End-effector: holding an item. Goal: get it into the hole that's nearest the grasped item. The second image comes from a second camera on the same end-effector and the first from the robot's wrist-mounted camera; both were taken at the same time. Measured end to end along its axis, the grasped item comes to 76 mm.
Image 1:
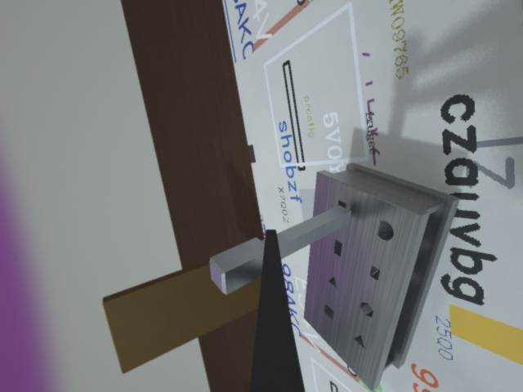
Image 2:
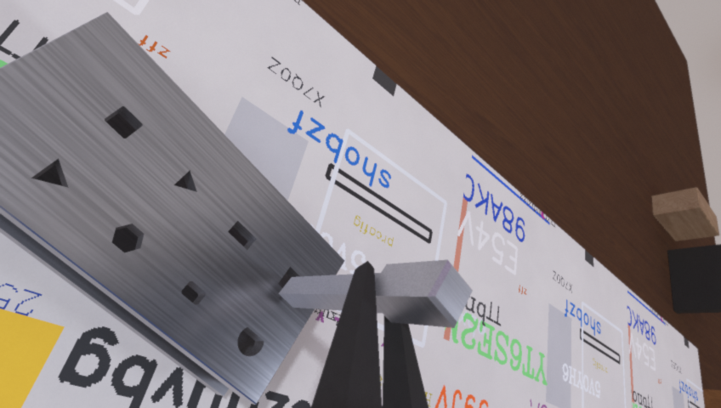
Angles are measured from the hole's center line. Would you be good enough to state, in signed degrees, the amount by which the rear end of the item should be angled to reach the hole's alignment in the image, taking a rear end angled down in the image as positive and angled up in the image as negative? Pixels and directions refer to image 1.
-4°

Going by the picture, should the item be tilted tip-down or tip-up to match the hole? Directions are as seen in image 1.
tip-down

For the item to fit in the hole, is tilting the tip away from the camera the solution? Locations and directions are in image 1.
No

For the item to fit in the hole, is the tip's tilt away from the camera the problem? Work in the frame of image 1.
Yes

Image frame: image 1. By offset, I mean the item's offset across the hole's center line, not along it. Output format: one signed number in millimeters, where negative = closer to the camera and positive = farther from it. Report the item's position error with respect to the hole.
-3.9

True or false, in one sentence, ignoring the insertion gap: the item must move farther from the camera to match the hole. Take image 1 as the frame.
True, it must move farther from the camera.

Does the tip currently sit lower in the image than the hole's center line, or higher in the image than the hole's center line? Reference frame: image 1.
lower

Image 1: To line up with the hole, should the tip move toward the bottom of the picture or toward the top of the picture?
up

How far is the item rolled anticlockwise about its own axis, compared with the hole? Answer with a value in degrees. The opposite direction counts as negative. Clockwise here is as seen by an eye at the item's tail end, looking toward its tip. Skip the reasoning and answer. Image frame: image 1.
-1

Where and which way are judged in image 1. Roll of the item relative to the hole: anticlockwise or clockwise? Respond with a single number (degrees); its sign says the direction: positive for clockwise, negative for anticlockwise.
1
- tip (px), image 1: (344, 214)
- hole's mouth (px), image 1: (343, 209)
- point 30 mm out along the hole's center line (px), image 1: (300, 224)
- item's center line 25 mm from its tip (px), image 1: (310, 230)
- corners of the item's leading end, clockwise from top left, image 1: (339, 205), (351, 210), (349, 223), (337, 217)
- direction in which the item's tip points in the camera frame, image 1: [0.79, -0.27, 0.55]
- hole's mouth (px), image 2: (291, 282)
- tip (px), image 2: (292, 292)
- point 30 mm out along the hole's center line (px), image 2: (341, 274)
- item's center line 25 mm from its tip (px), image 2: (330, 292)
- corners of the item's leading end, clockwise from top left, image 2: (291, 277), (305, 290), (292, 307), (278, 293)
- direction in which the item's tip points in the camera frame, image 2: [-0.60, 0.15, 0.78]
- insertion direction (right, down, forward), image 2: [-0.66, 0.21, 0.73]
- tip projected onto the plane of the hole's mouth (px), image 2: (285, 292)
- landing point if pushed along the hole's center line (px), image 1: (350, 212)
